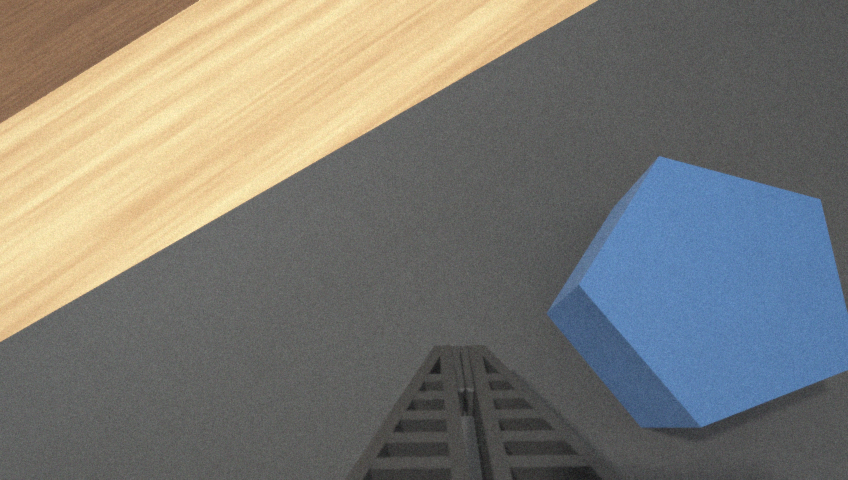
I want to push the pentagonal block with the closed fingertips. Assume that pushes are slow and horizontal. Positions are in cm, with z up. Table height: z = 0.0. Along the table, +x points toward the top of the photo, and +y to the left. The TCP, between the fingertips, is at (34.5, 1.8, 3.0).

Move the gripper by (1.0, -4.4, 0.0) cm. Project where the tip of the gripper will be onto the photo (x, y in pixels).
(642, 317)

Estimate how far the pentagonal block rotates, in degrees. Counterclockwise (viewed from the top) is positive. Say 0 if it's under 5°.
0
